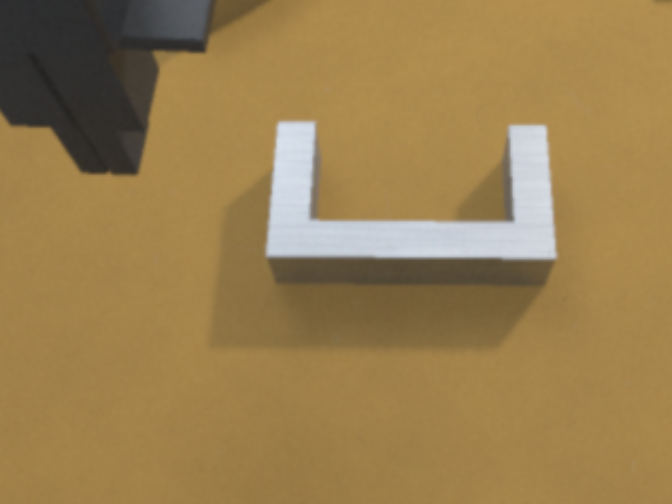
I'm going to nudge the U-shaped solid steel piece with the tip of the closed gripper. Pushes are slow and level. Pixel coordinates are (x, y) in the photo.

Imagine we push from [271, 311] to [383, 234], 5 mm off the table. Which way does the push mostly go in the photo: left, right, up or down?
right

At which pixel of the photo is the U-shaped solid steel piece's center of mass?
[411, 223]

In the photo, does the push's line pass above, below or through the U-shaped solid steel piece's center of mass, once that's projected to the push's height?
Above it

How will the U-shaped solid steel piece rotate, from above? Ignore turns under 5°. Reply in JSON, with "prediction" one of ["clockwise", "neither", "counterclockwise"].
{"prediction": "clockwise"}
